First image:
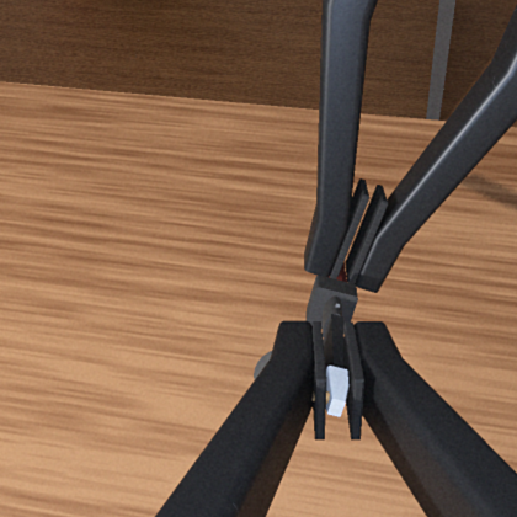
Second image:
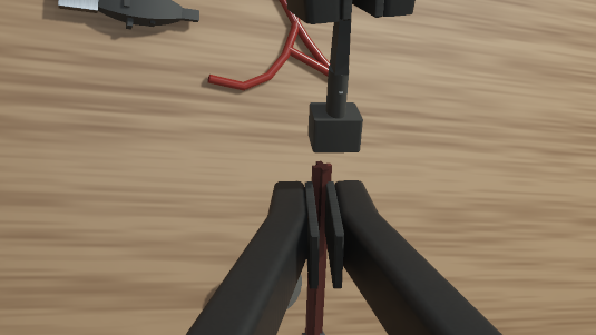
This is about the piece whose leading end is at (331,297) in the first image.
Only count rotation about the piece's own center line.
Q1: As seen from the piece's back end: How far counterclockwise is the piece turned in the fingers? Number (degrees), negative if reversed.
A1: -14
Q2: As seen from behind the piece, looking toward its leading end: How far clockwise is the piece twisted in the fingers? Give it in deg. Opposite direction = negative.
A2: 14
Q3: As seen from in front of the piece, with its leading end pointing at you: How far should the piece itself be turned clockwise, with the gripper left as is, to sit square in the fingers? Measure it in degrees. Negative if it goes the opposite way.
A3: 14
